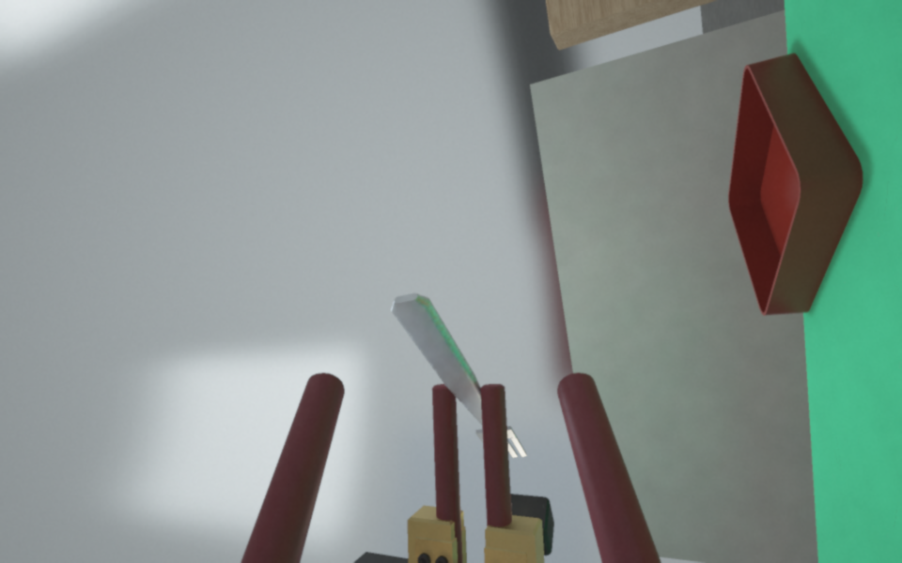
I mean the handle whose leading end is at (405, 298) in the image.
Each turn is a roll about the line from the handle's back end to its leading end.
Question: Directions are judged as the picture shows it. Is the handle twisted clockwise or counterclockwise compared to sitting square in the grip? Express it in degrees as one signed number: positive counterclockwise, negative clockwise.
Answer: 9

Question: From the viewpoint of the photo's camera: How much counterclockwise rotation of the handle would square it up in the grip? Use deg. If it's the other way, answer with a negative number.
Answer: -9
